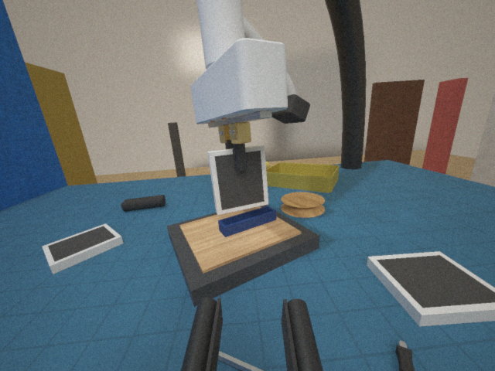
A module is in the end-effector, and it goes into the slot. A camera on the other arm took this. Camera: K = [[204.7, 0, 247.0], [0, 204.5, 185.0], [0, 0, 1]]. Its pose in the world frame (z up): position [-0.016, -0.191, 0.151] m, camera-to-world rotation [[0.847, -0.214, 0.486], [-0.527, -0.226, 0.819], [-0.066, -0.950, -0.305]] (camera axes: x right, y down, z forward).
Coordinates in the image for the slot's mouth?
x=248, y=215
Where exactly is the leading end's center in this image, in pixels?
x=242, y=208
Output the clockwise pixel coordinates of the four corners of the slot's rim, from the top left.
x=220, y=220, x=267, y=206, x=273, y=210, x=225, y=225
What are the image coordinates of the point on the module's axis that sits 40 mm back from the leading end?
x=239, y=176
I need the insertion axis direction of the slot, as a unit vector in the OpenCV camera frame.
[0.07, 0.95, 0.30]
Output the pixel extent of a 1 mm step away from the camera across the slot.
0.3
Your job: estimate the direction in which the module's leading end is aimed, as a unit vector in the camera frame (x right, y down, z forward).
[0.09, 0.96, 0.26]
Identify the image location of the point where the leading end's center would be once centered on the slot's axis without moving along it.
x=247, y=206
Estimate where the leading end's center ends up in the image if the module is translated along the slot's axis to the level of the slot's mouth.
x=243, y=217
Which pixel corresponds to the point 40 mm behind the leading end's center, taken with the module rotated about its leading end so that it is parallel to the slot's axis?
x=240, y=177
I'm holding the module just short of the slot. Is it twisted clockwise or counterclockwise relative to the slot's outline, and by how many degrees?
Clockwise, 9.6 degrees.
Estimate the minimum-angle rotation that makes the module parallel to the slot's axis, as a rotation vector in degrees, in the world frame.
[3, 0, 0]
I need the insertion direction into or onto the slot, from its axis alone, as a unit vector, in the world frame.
[0.00, 0.00, -1.00]
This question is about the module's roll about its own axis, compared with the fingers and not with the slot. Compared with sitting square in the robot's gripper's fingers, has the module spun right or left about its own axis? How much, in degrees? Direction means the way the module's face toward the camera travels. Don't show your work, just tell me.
left, 9.6°
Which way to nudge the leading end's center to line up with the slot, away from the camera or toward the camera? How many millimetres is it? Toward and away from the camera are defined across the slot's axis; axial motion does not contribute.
Hard to tell from this view: probably between 3.0 mm toward and 9.0 mm away. I'd look again from closer, or from another side.
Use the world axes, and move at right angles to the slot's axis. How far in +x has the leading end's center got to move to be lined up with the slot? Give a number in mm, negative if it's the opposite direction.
7.3
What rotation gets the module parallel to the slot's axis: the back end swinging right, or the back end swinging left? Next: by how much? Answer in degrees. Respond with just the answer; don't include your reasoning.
right, 1.4°
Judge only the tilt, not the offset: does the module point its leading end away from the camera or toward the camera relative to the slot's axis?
toward
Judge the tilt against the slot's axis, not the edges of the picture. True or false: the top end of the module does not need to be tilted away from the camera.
True
